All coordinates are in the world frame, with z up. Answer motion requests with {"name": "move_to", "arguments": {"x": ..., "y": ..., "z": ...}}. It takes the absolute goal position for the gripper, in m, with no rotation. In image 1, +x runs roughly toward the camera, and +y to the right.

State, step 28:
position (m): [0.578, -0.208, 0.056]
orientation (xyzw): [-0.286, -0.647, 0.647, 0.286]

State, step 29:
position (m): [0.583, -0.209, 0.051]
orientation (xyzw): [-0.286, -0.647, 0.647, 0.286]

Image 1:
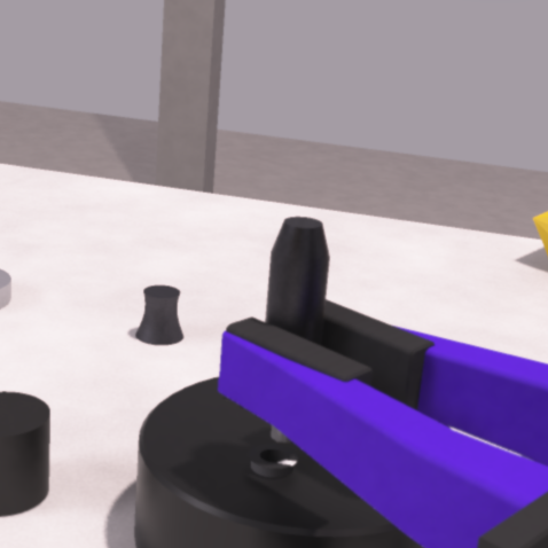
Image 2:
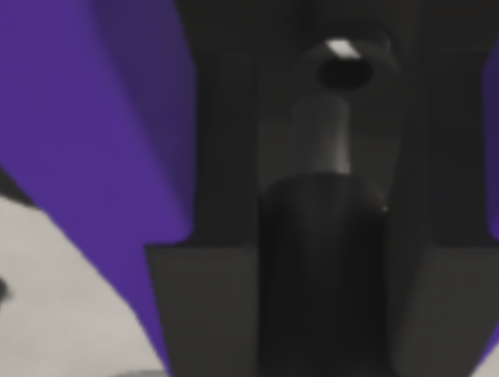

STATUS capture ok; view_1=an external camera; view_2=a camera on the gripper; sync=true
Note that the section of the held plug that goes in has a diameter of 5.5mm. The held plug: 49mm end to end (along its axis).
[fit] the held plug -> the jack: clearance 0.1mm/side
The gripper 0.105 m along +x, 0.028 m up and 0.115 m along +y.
{"name": "move_to", "arguments": {"x": 0.688, "y": -0.094, "z": 0.079}}
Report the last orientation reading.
[-0.286, -0.647, 0.647, 0.286]
